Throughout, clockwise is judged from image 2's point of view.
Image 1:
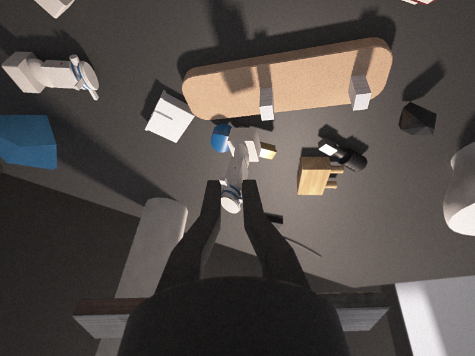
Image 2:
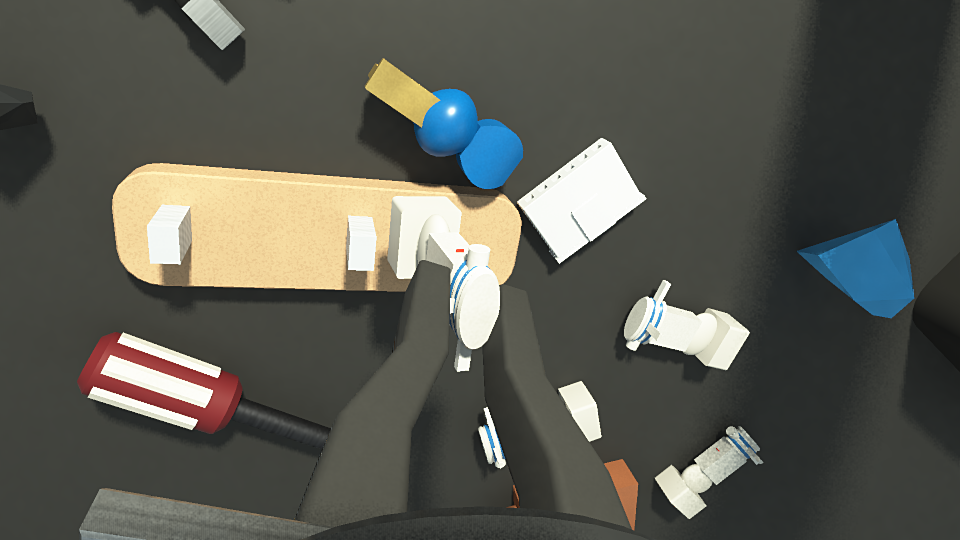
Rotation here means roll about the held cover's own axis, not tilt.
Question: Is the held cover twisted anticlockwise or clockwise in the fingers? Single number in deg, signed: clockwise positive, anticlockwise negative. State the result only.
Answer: -15

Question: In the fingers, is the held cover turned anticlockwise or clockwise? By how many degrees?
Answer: 15 degrees anticlockwise
